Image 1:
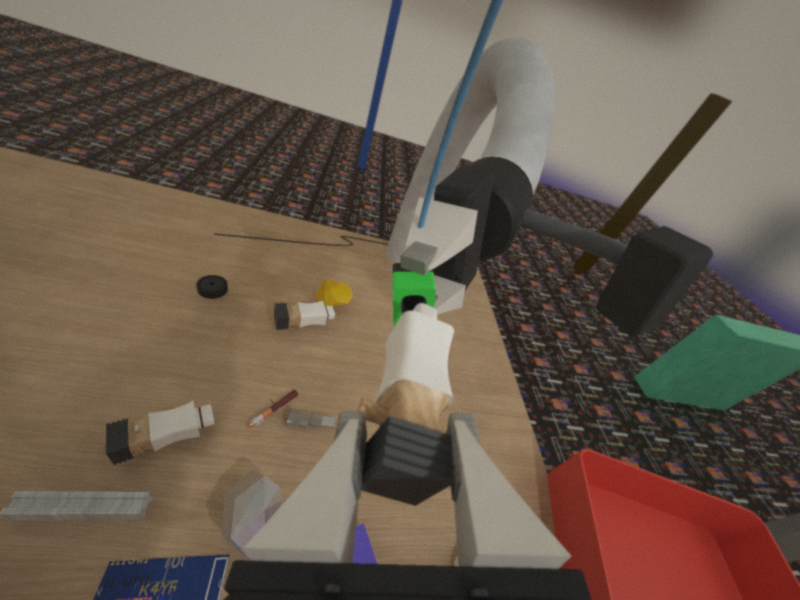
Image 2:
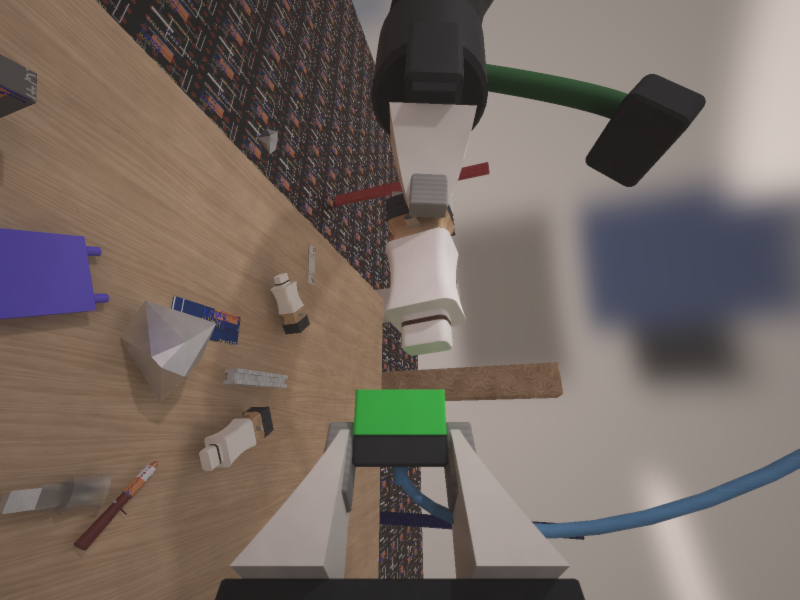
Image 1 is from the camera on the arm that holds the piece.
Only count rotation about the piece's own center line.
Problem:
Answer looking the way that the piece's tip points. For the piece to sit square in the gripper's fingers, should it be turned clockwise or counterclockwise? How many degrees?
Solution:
counterclockwise, 23°

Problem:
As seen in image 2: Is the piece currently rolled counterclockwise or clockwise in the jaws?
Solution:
counterclockwise

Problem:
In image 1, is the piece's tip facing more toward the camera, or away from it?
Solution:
away

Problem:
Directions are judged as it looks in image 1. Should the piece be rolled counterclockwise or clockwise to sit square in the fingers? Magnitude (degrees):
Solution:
counterclockwise, 23°

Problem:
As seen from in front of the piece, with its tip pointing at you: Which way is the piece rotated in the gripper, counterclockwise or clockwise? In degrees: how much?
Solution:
counterclockwise, 23°
